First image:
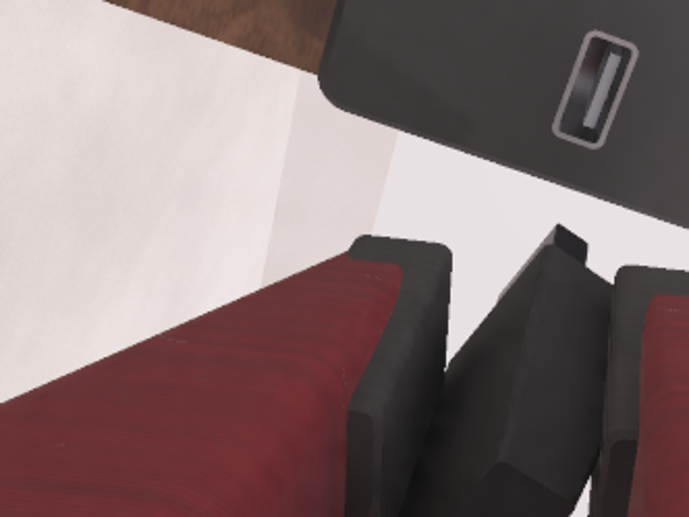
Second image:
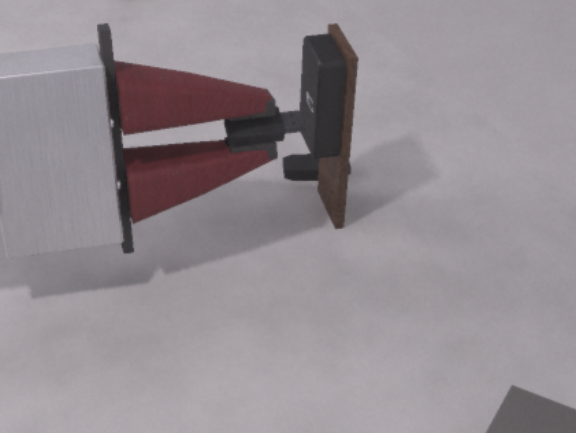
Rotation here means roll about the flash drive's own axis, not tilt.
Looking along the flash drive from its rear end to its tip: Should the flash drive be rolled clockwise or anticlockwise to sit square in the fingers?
Anticlockwise
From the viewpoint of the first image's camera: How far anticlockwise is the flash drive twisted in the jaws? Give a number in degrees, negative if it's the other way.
-31
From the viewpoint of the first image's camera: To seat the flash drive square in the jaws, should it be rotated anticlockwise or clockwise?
Anticlockwise
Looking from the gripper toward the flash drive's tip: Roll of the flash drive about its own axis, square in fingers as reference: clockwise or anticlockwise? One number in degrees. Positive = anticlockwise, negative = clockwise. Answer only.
-31
